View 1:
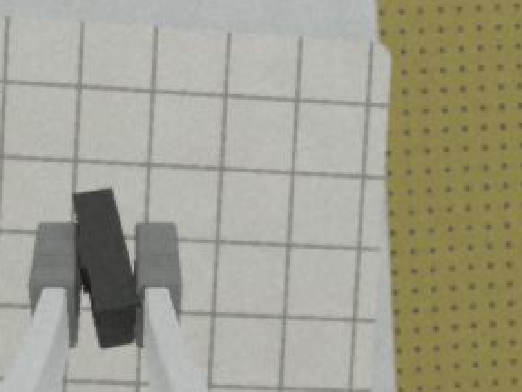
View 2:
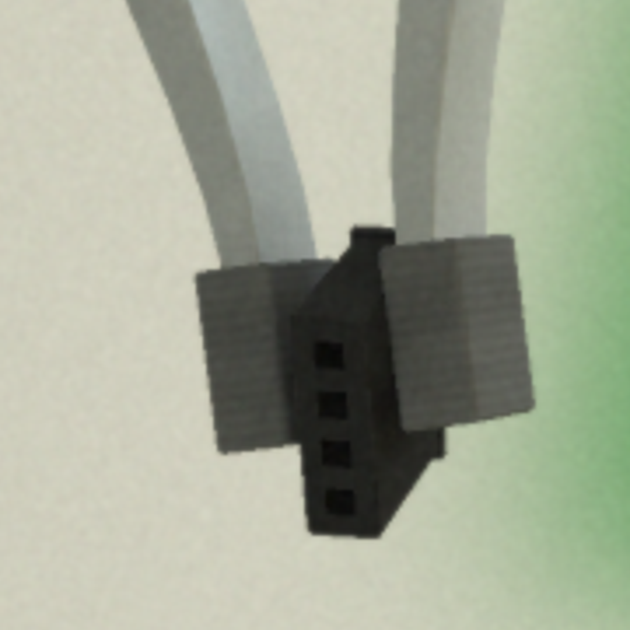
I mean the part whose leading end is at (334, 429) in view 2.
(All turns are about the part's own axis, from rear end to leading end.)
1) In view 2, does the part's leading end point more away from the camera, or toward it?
toward
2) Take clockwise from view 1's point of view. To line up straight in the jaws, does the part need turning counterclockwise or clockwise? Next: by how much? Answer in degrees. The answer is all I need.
clockwise, 12 degrees
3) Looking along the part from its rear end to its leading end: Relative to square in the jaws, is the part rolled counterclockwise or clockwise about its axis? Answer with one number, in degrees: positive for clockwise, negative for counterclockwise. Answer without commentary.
-12
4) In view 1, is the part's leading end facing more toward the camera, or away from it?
away
